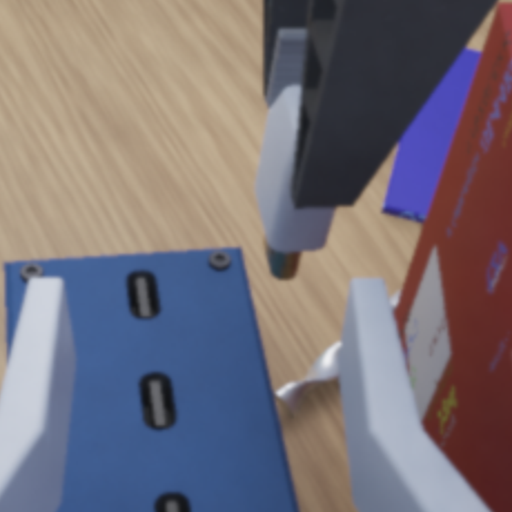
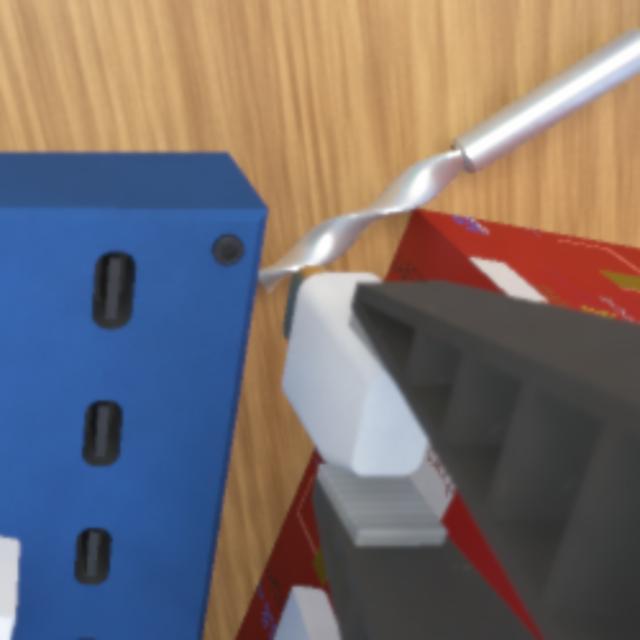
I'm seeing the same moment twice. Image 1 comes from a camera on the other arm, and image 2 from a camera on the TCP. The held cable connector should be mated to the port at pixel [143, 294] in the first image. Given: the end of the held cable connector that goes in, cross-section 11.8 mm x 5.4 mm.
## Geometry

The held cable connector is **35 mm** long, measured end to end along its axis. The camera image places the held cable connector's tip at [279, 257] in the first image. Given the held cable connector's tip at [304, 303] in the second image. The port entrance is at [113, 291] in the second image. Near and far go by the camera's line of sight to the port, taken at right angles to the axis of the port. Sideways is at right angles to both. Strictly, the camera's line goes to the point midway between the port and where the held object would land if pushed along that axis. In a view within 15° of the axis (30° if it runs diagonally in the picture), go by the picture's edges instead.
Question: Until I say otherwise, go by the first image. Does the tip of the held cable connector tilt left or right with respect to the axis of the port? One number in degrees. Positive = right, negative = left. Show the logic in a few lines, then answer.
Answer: Tip at [279, 257]
10 mm back along its center line: [288, 221]
If it were straight, that would be at [286, 221]
The difference has a component of 2.0 px right
At about 5.46 px/mm, that's 2.0 / 5.46 = 0.4 mm
Its tail end leans asin(0.4 / 10) = 2° that way, so its tip points left
Answer: -2
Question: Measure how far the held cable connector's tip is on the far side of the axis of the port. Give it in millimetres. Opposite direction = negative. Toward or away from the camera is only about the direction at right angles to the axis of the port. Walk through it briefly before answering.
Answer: The first image: tip at [279, 257], port at [143, 294]
The second image: tip at [304, 303], port at [113, 291]
Let g be the gap along the axis, d the offset away from the first image's camera, and s the offset to the right in the first image
s ≈ 25.4 mm
In the first image it looks 7.5 mm out along the axis: 0.64 g + 0.76 d - 0.08 s = 7.5
In the second image it looks 9.1 mm out along the axis: 0.4 g - 0.79 d + 0.46 s = 9.1
Solving: g = 6.9 mm, d = 6.8 mm
Answer: 6.8
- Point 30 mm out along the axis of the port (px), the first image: [144, 179]
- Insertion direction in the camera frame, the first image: [-0.06, 0.59, 0.80]
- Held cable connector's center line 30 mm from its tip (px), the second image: [380, 404]
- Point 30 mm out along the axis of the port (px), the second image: [138, 384]
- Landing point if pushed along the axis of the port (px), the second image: [293, 285]
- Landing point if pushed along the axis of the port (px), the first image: [275, 281]
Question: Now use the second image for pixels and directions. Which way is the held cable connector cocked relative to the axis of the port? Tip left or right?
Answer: Left
